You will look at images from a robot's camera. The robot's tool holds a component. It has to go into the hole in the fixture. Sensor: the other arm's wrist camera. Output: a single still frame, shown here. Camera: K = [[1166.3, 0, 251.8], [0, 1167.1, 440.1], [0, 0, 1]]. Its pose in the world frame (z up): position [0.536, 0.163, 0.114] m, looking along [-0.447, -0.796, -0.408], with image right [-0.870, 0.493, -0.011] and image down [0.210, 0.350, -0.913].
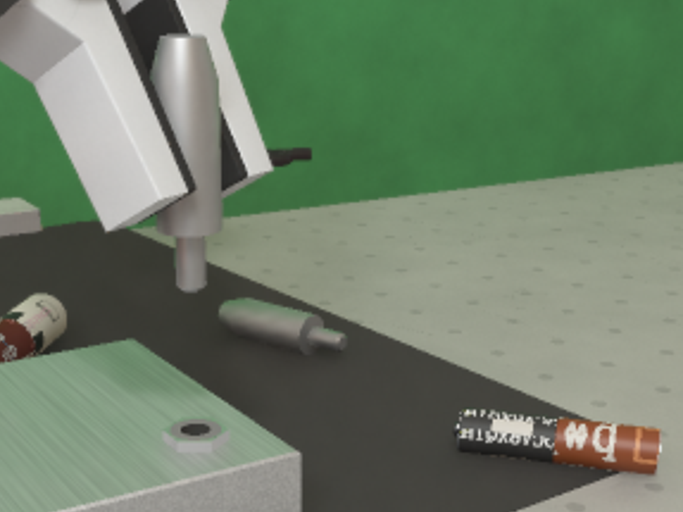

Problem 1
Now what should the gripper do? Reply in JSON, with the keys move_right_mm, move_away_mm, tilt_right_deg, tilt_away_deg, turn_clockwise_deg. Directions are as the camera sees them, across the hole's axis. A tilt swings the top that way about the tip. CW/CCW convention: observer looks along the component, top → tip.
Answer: {"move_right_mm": -0.1, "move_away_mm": 0.0, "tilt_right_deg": 0, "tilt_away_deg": 0, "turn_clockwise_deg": 0}
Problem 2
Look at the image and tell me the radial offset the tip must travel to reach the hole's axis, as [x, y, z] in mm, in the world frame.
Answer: [0.1, 0.0, 0.0]
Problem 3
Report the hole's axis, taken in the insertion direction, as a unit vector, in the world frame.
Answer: [0.00, 0.00, -1.00]
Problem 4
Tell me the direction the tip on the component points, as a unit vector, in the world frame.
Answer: [0.00, 0.00, -1.00]
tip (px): (191, 288)
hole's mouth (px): (195, 429)
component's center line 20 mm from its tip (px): (187, 177)
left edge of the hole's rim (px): (180, 430)
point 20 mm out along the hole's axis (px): (192, 330)
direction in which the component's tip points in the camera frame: [0.01, 0.91, 0.41]
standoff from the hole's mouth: 27.9 mm
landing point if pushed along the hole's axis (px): (196, 429)
